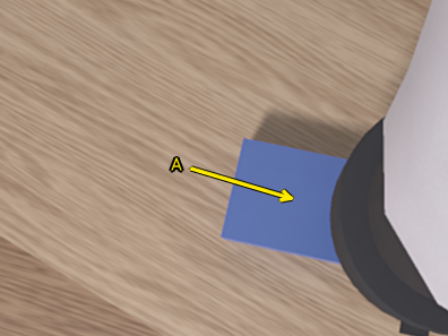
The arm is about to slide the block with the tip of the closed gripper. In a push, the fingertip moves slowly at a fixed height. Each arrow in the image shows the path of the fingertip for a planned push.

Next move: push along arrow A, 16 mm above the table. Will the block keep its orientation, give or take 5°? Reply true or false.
true
